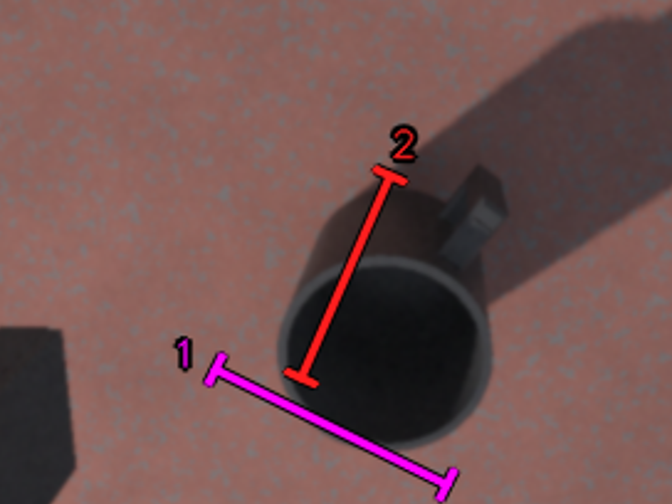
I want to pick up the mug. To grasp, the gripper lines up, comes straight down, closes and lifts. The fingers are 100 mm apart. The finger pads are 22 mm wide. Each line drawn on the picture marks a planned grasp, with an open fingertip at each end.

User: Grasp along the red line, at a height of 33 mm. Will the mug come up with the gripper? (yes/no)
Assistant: yes
